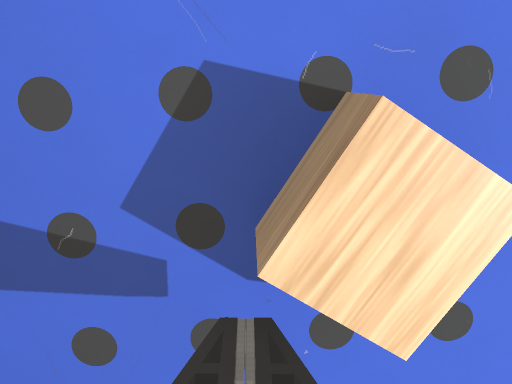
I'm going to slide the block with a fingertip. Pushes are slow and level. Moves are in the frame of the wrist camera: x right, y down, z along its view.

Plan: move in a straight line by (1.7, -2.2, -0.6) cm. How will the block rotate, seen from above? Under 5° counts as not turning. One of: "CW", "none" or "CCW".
CW
